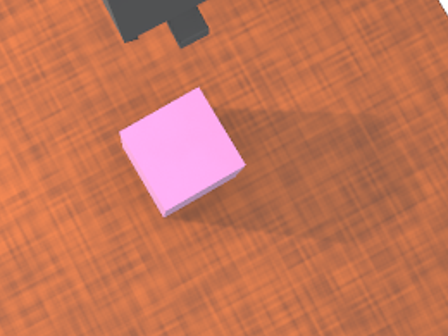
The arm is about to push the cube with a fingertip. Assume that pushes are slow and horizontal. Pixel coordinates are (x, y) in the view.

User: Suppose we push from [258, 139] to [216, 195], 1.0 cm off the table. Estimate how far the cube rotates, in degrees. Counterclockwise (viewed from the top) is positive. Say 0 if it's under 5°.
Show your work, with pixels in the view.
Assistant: In the view, it goes mostly down.
The center of mass is at [180, 155].
The push's line passes right of the center of mass.
Pushing down, right of the center of mass, turns it clockwise.
Answer: -23
